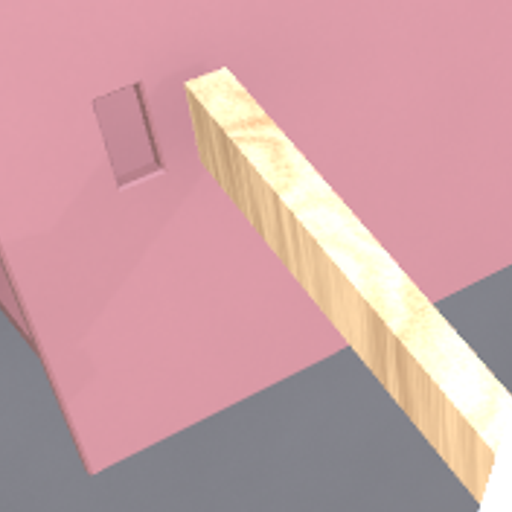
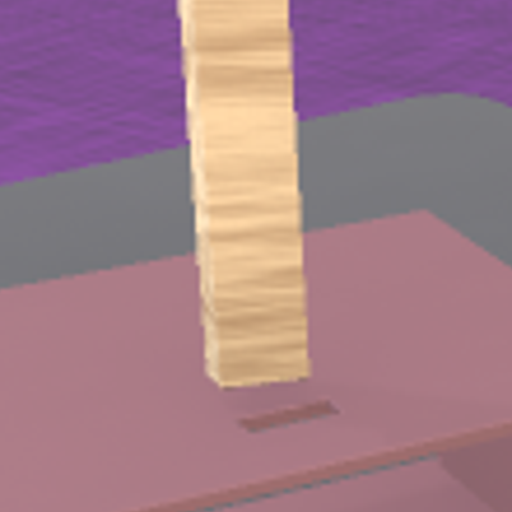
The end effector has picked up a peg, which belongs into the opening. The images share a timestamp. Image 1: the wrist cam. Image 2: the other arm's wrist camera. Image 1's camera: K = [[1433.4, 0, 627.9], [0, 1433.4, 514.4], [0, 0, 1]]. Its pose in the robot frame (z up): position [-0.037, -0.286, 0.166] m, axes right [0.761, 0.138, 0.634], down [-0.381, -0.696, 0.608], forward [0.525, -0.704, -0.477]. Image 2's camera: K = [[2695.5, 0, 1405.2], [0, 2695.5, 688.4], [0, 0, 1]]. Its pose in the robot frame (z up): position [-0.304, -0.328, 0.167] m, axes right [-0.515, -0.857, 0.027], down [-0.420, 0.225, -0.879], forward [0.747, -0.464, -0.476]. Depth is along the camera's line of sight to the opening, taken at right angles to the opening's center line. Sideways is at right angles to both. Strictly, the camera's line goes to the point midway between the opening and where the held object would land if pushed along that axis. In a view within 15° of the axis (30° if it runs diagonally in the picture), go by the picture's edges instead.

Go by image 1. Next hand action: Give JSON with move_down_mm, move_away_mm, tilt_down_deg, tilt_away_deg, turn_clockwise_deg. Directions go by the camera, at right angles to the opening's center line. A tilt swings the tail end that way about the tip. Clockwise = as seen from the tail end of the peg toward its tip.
{"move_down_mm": 7.6, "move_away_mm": -3.3, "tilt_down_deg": -4, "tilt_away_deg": -4, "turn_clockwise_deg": 0}

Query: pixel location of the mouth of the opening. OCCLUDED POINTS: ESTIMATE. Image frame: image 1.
(130, 137)

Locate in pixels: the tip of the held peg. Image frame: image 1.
(211, 114)

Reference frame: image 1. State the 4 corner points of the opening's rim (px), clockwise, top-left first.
(95, 101), (140, 84), (163, 170), (121, 188)

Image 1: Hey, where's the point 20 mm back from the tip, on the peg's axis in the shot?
(308, 229)

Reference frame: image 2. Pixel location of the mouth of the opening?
(290, 414)

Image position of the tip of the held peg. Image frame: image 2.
(258, 377)

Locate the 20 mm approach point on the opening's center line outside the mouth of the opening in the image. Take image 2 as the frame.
(260, 253)

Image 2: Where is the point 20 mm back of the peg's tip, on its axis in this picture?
(248, 217)

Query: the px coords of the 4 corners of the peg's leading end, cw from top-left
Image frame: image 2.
(207, 376), (295, 365), (309, 378), (221, 389)

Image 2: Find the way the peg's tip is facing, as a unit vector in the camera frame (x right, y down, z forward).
[-0.13, 0.89, 0.44]

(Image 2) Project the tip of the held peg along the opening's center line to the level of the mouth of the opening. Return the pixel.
(261, 394)

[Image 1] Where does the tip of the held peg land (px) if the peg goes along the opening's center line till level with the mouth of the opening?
(201, 104)
